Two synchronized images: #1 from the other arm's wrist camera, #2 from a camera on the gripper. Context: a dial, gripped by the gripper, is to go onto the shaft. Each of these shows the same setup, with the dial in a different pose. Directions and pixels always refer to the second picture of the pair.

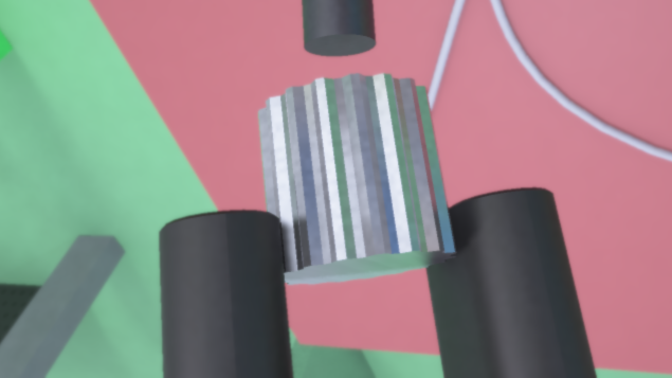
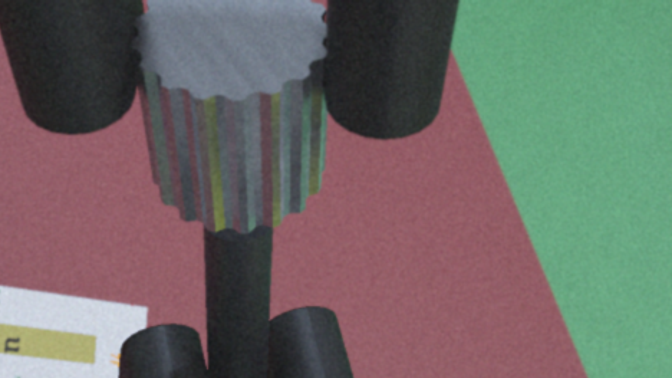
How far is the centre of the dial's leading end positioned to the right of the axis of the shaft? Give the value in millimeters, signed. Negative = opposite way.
0.0

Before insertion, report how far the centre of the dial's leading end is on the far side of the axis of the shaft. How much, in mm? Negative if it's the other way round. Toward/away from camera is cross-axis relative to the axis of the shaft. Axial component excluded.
-0.1

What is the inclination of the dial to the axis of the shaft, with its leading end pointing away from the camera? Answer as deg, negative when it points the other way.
8

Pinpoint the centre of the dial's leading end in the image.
(238, 167)

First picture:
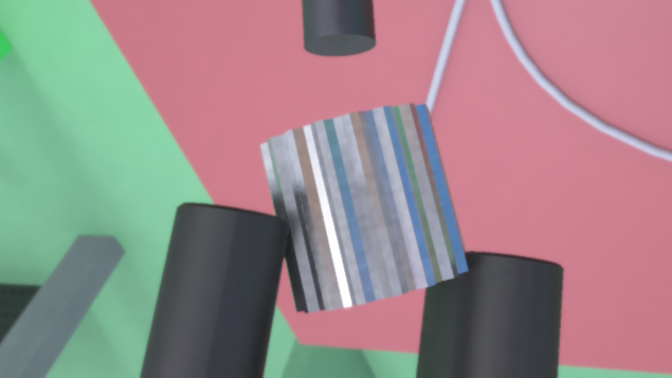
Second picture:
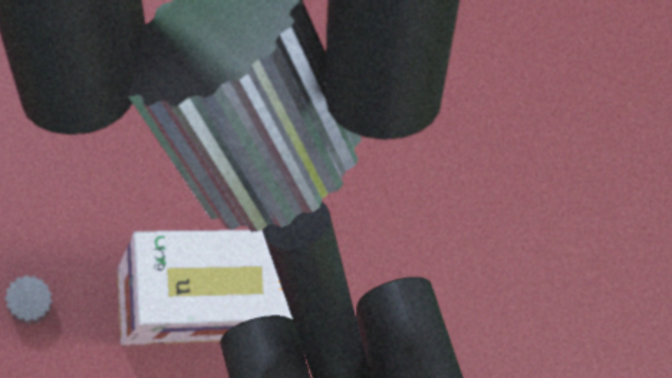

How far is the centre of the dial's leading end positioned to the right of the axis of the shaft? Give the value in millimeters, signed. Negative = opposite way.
0.0

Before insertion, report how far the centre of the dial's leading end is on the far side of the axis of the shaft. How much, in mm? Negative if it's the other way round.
-0.1

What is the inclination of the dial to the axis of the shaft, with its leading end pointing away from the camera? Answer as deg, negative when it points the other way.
-4

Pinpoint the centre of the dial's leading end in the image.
(278, 164)

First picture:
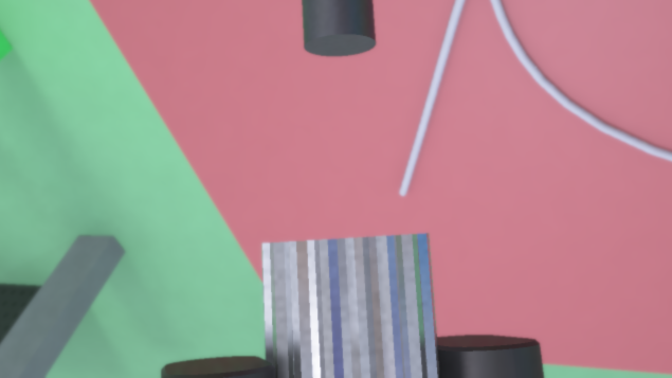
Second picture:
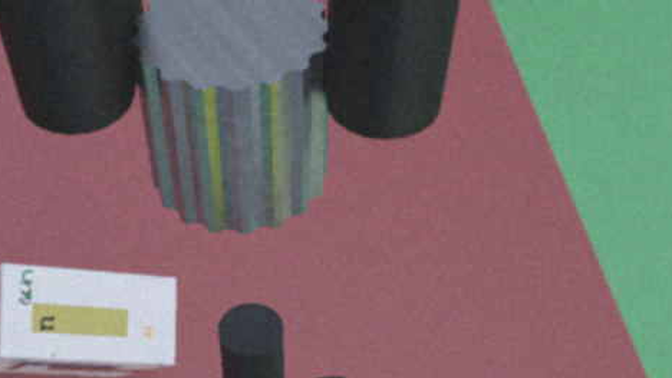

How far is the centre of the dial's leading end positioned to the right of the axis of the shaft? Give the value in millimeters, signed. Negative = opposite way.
-0.3

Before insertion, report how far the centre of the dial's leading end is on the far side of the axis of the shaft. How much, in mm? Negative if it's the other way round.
5.6

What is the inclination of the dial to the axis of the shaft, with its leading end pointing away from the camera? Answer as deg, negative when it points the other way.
-2

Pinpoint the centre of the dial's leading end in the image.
(239, 172)
